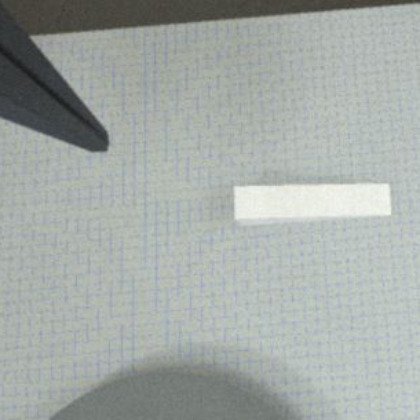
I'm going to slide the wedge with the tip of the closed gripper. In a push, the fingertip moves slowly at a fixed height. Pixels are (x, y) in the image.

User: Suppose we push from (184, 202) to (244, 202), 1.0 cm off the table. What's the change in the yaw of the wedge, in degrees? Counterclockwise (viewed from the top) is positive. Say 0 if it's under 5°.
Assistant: 0
